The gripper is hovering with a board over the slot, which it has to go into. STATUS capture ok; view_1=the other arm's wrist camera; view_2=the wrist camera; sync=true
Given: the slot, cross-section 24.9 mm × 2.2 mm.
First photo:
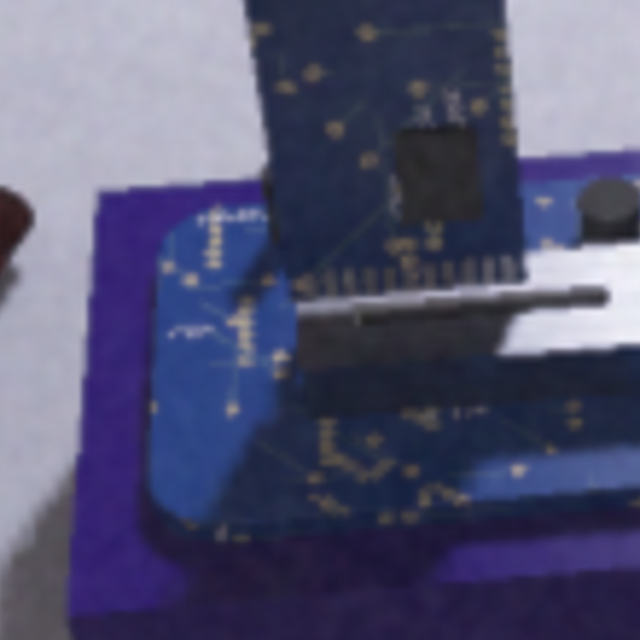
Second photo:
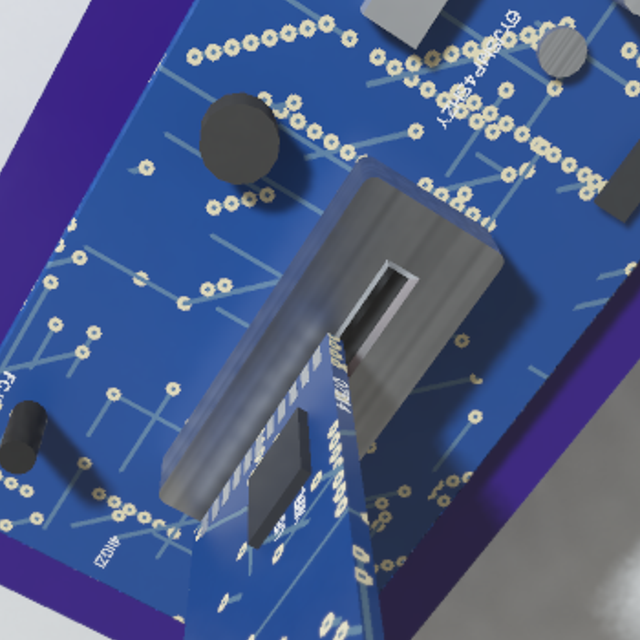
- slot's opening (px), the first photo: [482, 305]
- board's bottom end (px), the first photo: [409, 289]
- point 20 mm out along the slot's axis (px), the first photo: [467, 155]
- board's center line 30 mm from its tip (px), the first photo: [381, 53]
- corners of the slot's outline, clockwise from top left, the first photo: [359, 307], [602, 288], [604, 302], [359, 322]
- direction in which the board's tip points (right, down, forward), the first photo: [0.01, 0.72, 0.69]
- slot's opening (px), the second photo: [323, 383]
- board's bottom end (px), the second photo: [265, 439]
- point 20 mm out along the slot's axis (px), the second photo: [337, 486]
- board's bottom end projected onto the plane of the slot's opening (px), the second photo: [265, 433]
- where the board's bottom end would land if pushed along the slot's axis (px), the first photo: [410, 298]
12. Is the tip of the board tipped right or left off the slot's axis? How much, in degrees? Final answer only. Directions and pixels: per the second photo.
right, 1°
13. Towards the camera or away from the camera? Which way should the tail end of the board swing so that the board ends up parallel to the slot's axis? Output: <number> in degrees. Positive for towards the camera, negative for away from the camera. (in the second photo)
-1
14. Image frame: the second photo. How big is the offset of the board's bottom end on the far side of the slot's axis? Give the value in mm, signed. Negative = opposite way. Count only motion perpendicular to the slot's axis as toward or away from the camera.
4.6
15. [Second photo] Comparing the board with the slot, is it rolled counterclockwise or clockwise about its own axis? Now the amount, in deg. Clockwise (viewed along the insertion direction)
counterclockwise, 1°
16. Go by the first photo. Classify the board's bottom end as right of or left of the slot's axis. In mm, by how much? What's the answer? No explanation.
left, 7.1 mm
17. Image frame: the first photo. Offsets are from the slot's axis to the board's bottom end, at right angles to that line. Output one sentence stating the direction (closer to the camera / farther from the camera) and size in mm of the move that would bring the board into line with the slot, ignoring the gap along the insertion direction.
Move it 2.2 mm closer to the camera.
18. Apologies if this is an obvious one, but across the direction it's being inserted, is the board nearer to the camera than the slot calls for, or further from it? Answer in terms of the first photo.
further
